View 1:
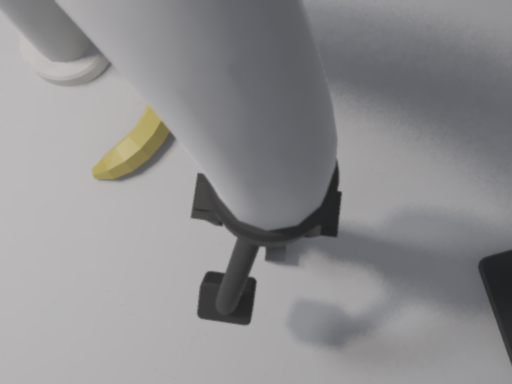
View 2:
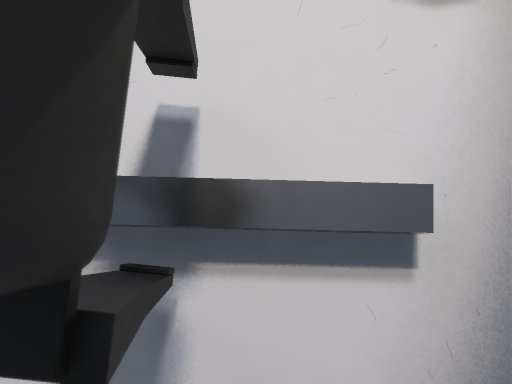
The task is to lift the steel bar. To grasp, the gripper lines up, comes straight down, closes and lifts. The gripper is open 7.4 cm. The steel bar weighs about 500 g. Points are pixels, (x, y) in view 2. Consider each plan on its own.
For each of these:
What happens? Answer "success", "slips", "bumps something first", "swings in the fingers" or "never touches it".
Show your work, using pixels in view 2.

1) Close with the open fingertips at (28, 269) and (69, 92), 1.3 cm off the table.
Way in: clear.
Between the pads: nothing. They close 0.4 cm to the side of it.
Answer: never touches it

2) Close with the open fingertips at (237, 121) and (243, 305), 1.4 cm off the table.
Way in: clear.
The fingers overlap it by 1.1 cm from their tips.
Width at the pads: 1.8 cm
Once gripped, the pads press on it head-on.
Weight: about 500 g
Center of mass: (252, 205), 0.5 cm horizontally from the middle of where it's gripped
The pads can hold that.
Answer: success
